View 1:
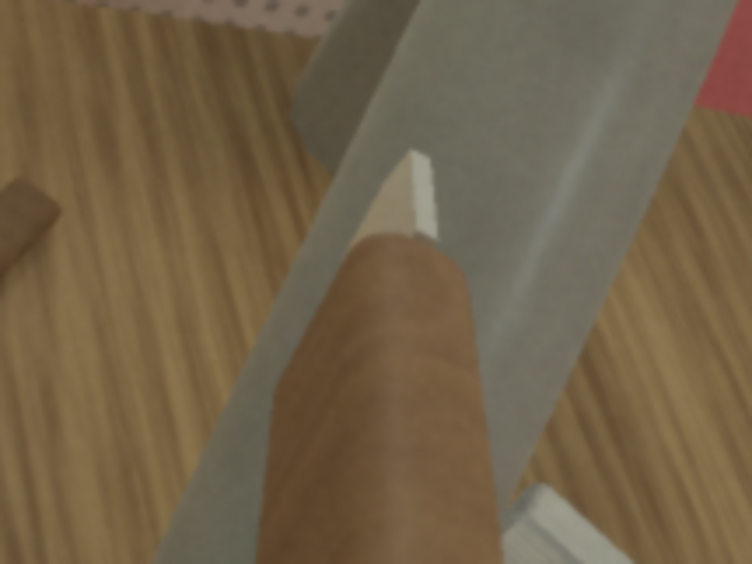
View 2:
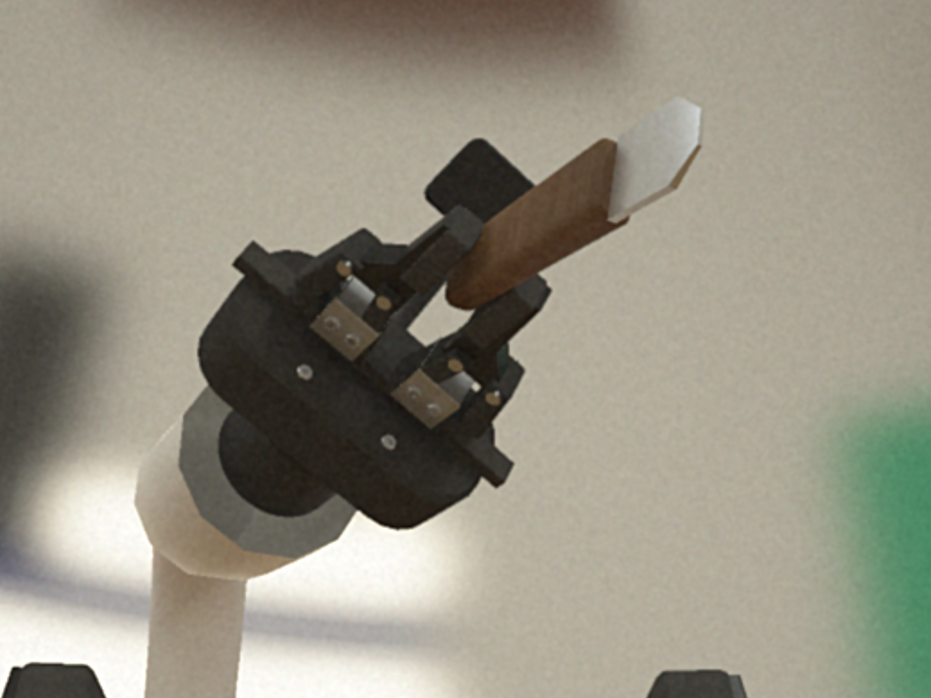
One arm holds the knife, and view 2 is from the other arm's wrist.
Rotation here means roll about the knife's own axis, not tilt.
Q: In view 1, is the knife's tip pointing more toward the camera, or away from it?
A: Away

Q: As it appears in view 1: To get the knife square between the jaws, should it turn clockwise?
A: No
